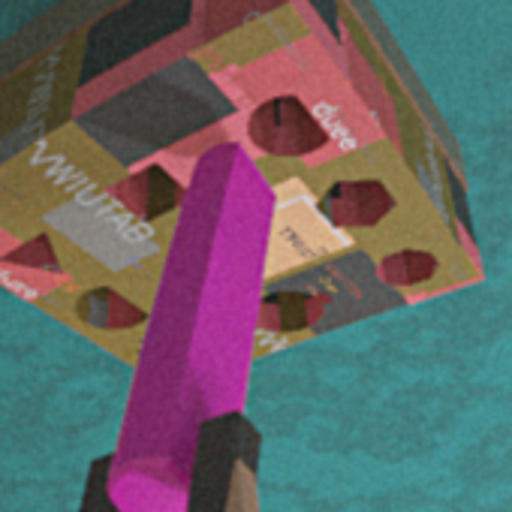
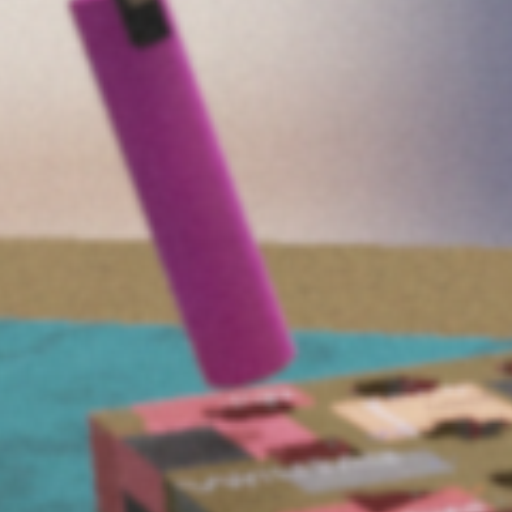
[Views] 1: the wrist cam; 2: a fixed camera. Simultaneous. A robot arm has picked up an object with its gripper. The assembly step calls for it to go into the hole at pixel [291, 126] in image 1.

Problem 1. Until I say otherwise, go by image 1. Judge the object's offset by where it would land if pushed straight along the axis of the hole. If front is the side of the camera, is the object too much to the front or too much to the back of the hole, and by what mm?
Too much to the back, 4 mm.
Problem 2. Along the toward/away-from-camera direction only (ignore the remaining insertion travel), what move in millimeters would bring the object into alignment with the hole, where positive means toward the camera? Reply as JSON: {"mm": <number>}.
{"mm": 4}
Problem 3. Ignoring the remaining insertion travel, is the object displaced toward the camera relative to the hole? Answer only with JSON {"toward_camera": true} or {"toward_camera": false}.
{"toward_camera": false}
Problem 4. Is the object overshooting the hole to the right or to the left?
left
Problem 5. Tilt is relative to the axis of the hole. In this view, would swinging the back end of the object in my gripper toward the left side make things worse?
Yes
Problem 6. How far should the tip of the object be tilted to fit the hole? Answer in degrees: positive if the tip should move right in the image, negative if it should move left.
-7°
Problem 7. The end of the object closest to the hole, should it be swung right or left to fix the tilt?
It should be swung left.
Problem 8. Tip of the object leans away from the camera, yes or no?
Yes
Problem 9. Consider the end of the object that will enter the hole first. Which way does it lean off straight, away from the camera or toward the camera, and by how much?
Away from the camera, 13°
